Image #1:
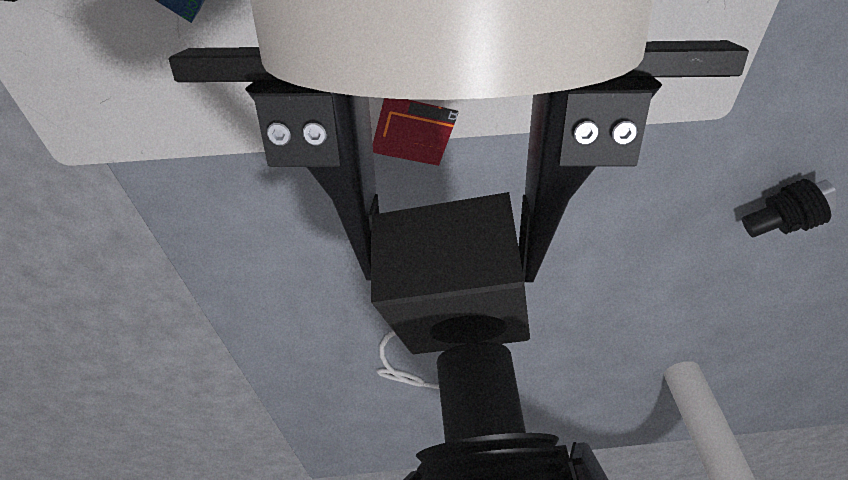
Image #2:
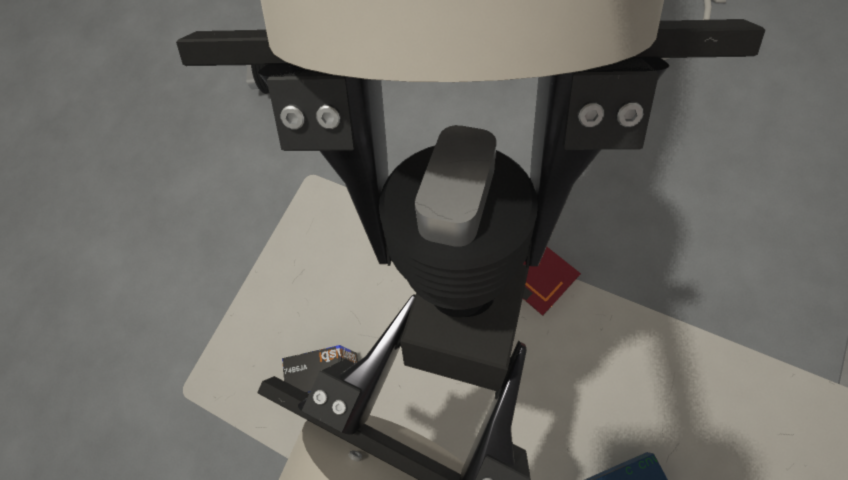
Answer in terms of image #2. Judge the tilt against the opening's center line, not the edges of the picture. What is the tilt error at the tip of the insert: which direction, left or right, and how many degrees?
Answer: Right, 3°

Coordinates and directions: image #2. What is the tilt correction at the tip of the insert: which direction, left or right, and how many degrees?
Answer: Left, 3°

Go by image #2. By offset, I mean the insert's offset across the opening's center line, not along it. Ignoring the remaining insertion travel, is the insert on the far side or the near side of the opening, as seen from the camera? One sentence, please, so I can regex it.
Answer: It is on the near side.

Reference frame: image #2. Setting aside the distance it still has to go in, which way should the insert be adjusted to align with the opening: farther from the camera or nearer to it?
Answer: Farther

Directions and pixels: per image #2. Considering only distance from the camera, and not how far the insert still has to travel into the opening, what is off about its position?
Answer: It is too close to the camera

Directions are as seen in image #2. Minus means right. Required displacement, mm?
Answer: -2.4 mm

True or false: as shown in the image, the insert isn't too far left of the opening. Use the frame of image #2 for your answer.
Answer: False
